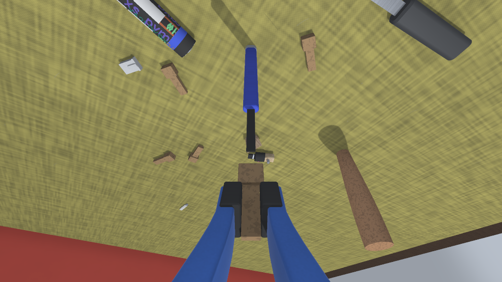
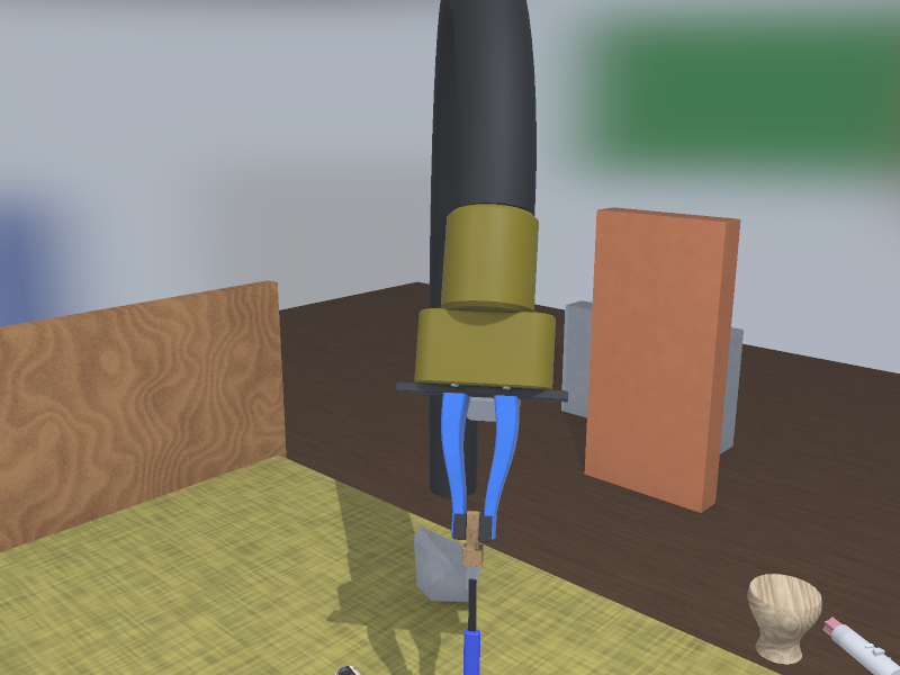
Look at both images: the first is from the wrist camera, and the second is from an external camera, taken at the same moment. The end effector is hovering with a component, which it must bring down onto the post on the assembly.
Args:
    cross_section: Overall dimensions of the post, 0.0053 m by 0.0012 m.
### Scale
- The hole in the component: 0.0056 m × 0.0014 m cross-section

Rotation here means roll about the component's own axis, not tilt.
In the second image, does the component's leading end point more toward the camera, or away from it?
away
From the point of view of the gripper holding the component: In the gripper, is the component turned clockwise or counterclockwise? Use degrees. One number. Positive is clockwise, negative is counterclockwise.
0
